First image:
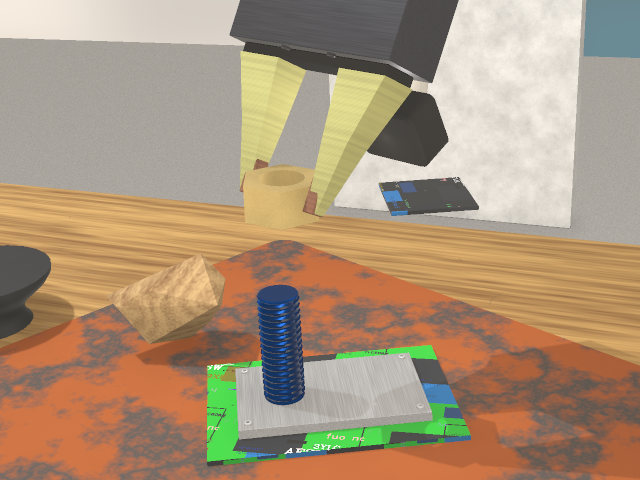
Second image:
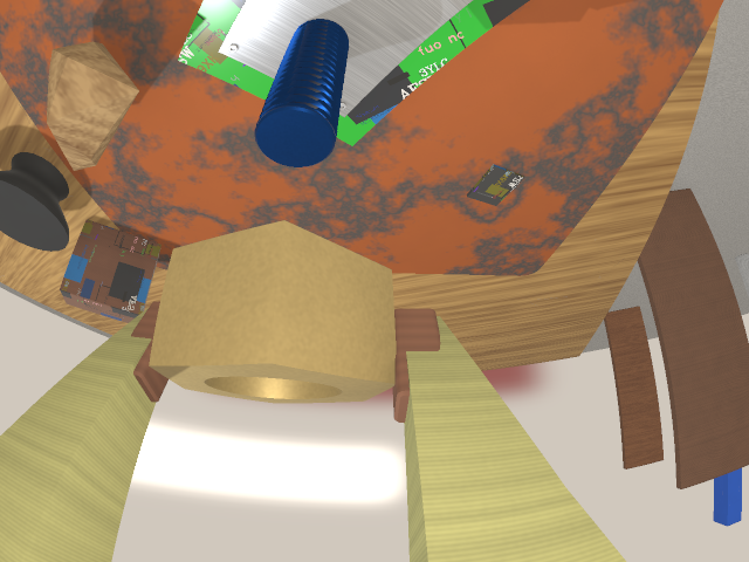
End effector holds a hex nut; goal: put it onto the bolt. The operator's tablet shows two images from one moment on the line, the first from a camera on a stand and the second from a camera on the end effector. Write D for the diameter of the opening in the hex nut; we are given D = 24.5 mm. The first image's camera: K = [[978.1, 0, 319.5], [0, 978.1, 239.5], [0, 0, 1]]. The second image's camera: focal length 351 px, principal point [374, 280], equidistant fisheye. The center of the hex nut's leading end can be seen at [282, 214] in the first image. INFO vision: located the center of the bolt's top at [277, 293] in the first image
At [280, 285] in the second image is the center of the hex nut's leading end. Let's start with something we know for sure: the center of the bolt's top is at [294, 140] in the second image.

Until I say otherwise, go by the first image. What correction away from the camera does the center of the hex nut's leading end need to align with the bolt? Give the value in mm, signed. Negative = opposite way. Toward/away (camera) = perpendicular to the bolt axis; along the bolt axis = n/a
1
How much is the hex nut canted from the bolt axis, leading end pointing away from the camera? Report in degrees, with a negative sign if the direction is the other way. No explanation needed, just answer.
1.5
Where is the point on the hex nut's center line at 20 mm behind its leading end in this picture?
[281, 178]
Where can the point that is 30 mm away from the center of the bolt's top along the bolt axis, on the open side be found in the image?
[274, 242]
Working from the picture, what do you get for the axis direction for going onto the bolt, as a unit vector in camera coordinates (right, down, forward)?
[0.05, 0.92, 0.38]
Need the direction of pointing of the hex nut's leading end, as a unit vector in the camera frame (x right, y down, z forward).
[0.02, 0.92, 0.40]
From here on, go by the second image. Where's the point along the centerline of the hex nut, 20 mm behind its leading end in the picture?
[273, 387]
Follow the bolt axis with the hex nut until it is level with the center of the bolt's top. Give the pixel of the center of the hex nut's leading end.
[307, 129]
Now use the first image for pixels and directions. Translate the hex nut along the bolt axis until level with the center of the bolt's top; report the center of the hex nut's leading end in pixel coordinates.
[287, 292]
